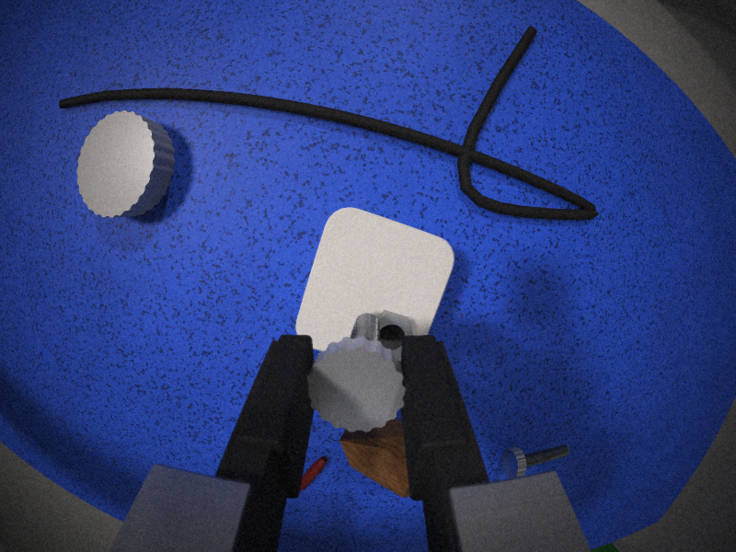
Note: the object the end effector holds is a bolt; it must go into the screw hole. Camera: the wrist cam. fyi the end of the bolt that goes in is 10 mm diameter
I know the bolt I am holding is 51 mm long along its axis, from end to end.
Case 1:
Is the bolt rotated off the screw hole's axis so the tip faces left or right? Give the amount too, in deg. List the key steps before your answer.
Tip at (367, 324)
50 mm back along its center line: (355, 389)
If it were straight, that would be at (384, 391)
The difference has a component of 26.4 px left
At about 4.13 px/mm, that's 26.4 / 4.13 = 6.4 mm
Its rear end leans asin(6.4 / 50) = 7° that way, so its tip points right
Answer: 7° right
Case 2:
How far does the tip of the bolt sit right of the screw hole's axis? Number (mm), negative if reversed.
-7.1
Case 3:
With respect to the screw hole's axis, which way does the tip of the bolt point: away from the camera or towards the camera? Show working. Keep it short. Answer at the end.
Tip at (367, 324)
50 mm back along its center line: (355, 389)
If it were straight, that would be at (384, 391)
The difference has a component of 9.9 px towards the camera
At about 3.5 px/mm, that's 9.9 / 3.5 = 2.8 mm
Its rear end leans asin(2.8 / 50) = 3° that way, so its tip points away from the camera
Answer: Away
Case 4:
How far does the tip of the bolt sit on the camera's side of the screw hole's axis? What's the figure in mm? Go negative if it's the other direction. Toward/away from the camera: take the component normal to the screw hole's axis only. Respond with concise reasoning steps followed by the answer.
Tip at (367, 324), screw hole at (391, 337)
Gap along the axis ≈ 3.5 mm
Pushed straight in, it lands at (366, 321)
Its miss has a component of 23.1 px towards the camera
Scale that way ≈ 2.33 px/mm
Offset = 23.1 / 2.33 = 9.9 mm
Answer: 9.9
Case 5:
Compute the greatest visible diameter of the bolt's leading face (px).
25
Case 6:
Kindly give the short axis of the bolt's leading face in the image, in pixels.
23
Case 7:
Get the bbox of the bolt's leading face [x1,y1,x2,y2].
[355, 312, 379, 336]
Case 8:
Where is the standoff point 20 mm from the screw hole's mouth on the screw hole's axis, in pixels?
(399, 358)
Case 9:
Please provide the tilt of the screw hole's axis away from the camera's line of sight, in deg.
23
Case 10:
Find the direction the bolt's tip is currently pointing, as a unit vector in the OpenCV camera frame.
[0.05, -0.18, 0.98]
